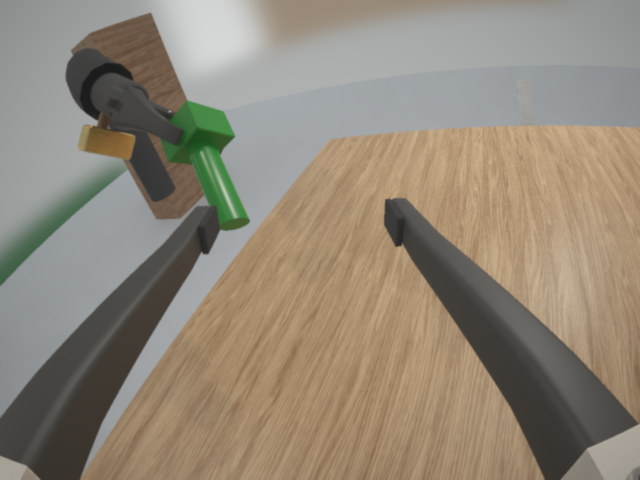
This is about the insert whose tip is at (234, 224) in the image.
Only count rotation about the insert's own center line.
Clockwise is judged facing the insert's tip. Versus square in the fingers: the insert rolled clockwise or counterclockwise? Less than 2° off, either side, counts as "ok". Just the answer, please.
Counterclockwise
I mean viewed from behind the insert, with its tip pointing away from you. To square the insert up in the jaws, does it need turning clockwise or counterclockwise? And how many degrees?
6° counterclockwise
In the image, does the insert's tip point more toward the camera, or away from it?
Toward
